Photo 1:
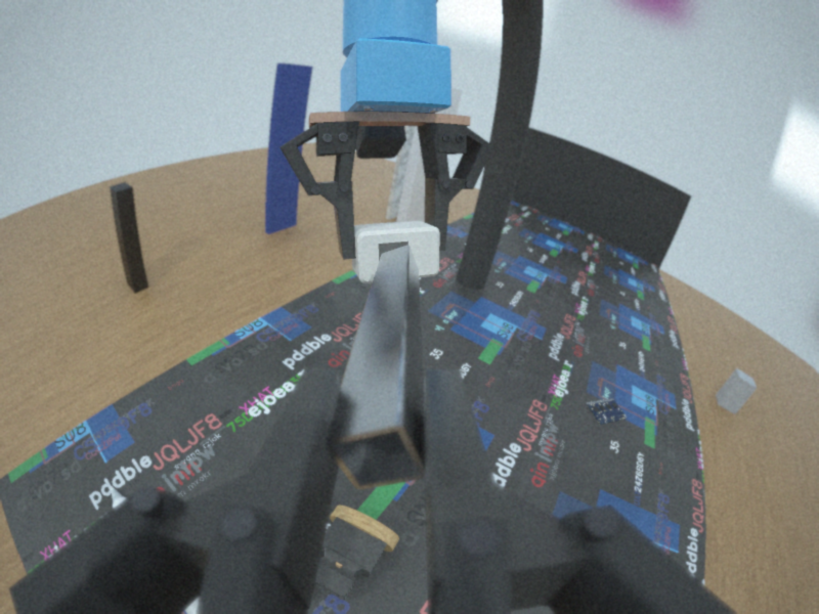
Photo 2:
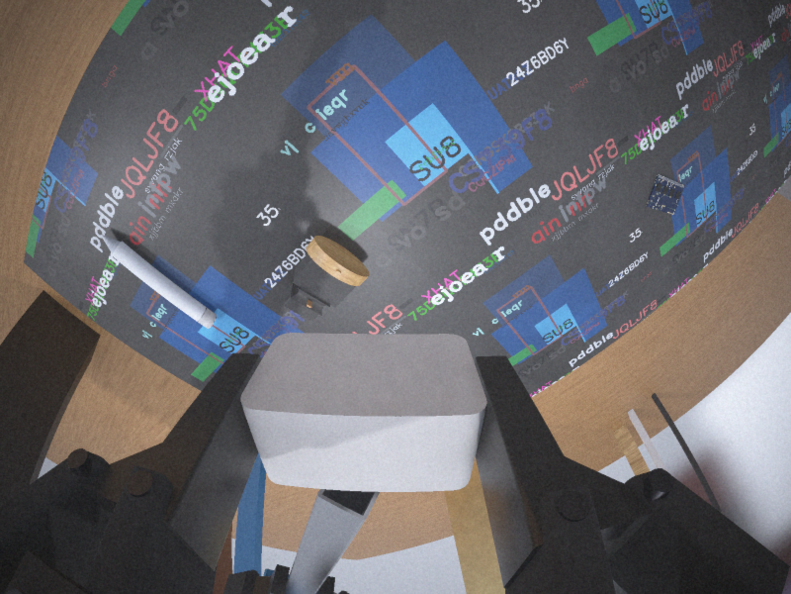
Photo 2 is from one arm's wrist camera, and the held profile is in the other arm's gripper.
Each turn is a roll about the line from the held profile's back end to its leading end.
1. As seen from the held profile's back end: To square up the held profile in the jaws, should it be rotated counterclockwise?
no
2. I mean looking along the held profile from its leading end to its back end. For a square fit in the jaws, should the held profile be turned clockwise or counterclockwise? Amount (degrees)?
19° counterclockwise
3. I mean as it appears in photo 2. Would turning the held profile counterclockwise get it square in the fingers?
yes
